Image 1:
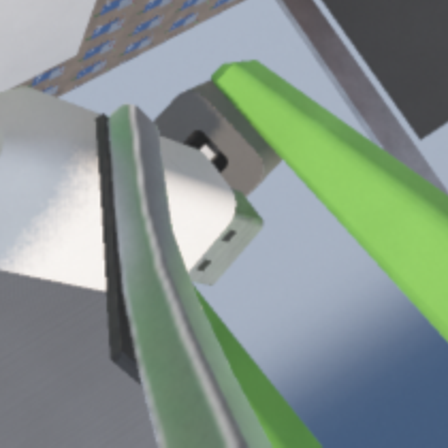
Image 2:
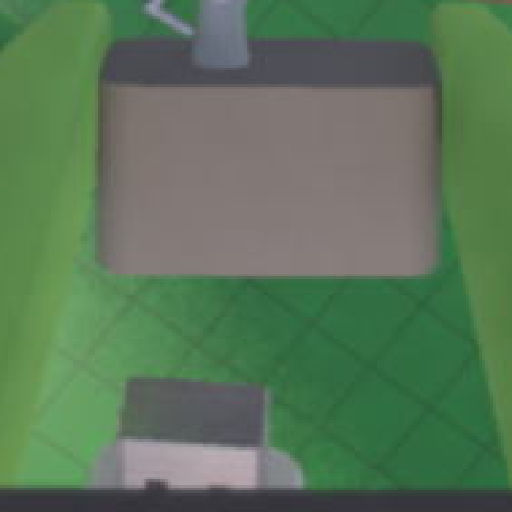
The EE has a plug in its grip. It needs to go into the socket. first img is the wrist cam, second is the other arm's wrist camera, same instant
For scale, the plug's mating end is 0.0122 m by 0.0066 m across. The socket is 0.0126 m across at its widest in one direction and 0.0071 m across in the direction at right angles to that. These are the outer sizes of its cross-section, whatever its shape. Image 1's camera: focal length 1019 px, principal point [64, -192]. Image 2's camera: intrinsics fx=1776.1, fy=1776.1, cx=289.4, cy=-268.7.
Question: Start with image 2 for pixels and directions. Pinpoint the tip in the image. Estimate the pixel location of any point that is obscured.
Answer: [193, 411]
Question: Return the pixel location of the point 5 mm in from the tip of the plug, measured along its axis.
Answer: [193, 450]
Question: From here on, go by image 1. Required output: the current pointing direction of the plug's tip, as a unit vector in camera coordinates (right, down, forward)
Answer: [0.66, 0.42, 0.62]
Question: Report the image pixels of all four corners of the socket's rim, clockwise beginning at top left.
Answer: [198, 126], [231, 162], [176, 218], [144, 182]
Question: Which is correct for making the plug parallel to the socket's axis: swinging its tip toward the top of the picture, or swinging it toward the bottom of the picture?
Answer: up
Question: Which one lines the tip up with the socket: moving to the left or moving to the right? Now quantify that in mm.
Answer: left, 8.7 mm
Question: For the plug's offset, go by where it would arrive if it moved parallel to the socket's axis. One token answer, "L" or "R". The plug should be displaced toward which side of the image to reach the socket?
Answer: L
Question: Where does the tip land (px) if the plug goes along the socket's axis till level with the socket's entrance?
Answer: [244, 219]
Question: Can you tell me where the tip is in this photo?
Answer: [225, 238]
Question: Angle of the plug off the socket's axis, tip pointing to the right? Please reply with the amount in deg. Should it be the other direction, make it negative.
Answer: +20
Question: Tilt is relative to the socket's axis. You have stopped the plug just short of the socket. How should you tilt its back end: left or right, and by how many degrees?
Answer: Right, 20°
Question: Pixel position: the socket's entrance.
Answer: [187, 172]
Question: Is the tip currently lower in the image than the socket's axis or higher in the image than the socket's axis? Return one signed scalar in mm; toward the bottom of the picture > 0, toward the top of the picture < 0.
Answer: +6.0
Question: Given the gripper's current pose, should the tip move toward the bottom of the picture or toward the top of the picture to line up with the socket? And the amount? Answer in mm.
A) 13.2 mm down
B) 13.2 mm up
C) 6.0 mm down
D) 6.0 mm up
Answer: D
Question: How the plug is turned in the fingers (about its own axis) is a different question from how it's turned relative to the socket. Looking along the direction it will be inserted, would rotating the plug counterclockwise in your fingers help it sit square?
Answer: No
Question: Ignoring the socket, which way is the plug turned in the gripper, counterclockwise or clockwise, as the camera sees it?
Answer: It's turned counterclockwise in the gripper.
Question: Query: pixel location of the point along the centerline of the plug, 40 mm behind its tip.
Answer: [31, 182]
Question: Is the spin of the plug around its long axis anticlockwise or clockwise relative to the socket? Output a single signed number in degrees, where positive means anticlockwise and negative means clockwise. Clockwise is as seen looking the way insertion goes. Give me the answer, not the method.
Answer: +4
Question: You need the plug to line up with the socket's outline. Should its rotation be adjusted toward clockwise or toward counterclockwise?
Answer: It should be adjusted toward clockwise.
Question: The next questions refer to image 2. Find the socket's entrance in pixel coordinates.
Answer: [219, 241]
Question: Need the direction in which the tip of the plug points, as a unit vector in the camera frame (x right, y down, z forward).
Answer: [0.02, -0.85, -0.53]
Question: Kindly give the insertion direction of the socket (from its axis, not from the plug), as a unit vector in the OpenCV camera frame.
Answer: [0.01, -1.00, -0.06]
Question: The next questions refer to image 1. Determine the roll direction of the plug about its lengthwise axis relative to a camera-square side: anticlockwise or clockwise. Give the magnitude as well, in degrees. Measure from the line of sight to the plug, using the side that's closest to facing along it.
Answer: clockwise, 34°
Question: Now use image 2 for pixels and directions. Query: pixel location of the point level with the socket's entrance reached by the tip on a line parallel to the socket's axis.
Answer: [194, 285]
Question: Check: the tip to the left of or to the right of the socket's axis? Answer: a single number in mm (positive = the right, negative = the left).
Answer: -2.1
